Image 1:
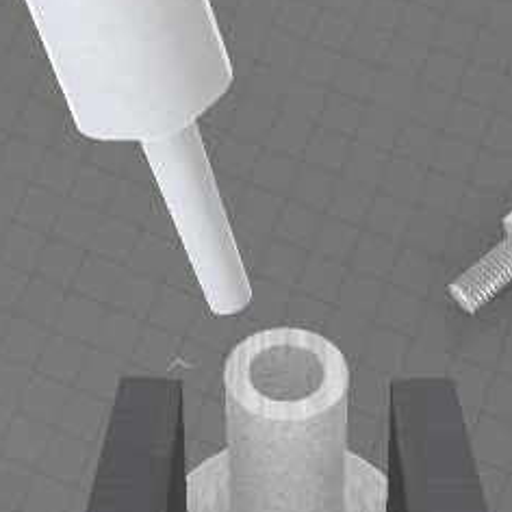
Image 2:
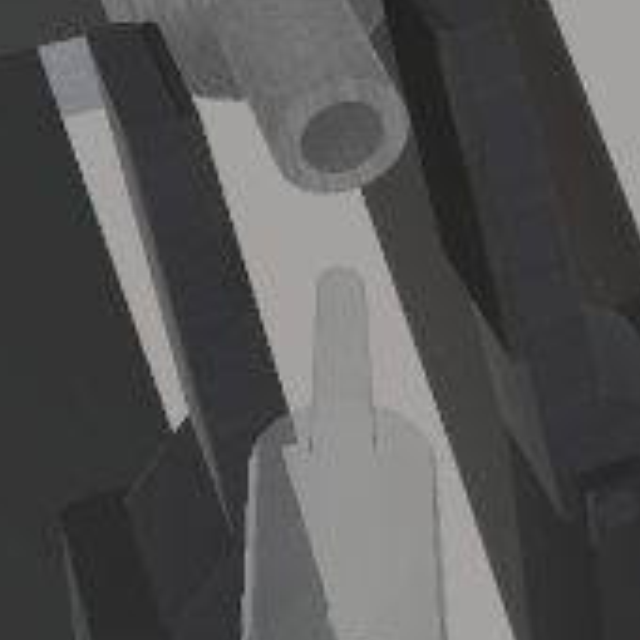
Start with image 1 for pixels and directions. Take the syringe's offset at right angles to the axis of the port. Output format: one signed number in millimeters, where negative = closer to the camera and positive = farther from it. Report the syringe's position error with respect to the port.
-4

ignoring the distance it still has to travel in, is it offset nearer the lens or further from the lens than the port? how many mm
nearer the lens, 4 mm

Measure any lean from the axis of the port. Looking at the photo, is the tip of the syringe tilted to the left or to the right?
To the right.

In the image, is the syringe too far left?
Yes

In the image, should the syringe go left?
No

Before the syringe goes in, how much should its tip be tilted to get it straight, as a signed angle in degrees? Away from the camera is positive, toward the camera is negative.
+7.3°

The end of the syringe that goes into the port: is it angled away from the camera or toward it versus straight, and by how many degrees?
Toward the camera, 7.3°

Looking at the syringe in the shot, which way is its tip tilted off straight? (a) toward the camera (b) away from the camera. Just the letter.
a
